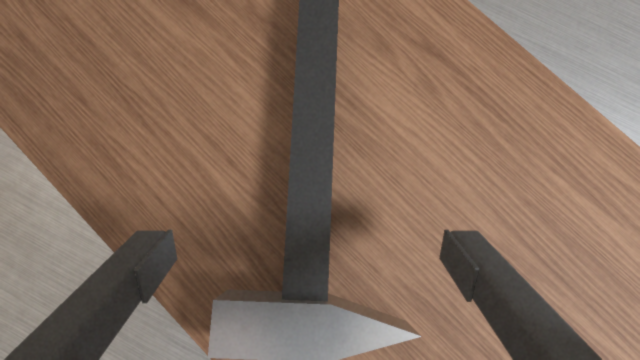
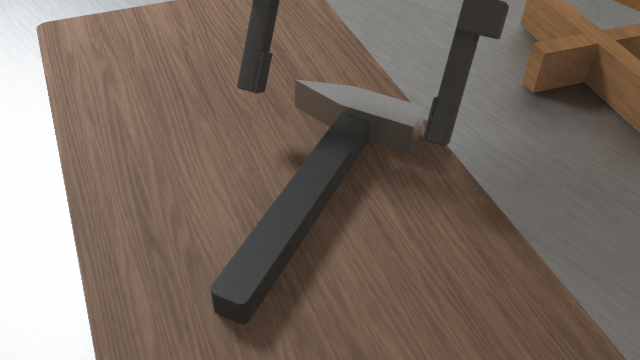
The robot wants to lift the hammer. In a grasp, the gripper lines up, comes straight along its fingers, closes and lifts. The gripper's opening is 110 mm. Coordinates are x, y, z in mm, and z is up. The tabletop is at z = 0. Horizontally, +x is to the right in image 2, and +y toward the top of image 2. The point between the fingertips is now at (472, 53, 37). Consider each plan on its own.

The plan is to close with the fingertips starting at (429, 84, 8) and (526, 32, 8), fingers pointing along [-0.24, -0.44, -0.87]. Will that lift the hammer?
Yes

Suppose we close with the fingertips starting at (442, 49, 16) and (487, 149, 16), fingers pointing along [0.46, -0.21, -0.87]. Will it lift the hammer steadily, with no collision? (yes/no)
yes

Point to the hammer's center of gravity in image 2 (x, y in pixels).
(360, 123)

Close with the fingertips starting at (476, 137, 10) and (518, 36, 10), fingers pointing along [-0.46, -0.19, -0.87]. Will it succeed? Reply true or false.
true

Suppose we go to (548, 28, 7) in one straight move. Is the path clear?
No

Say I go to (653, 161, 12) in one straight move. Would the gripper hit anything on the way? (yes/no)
yes

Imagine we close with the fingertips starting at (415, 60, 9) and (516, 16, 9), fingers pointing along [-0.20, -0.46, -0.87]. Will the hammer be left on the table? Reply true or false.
false

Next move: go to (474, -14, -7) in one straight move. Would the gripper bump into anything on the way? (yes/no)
yes
